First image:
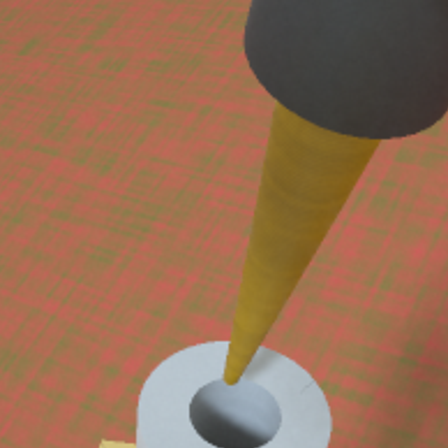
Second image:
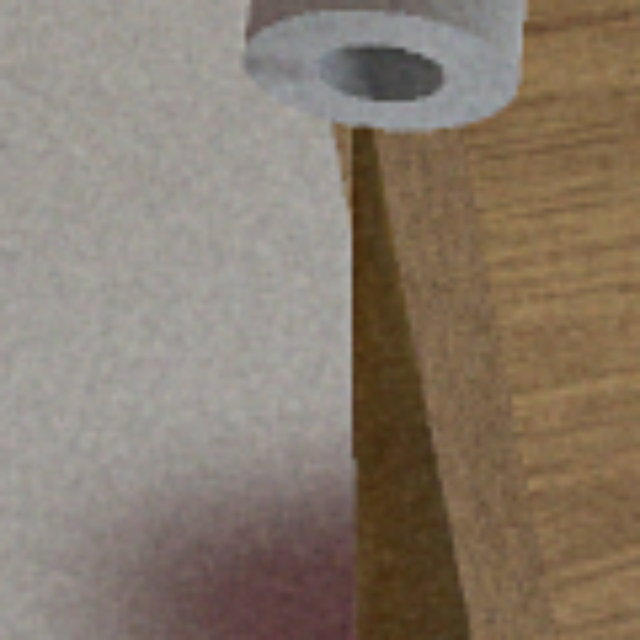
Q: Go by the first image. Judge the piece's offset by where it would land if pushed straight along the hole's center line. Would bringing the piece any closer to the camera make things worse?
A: No
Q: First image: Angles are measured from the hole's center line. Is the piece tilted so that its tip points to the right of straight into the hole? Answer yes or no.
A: no
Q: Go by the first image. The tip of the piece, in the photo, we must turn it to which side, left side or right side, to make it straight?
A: right
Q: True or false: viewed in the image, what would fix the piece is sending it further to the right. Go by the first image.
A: True
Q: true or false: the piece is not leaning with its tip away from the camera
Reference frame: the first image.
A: false
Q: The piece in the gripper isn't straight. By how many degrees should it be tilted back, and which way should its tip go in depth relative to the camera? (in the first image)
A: 12°, tip toward the camera
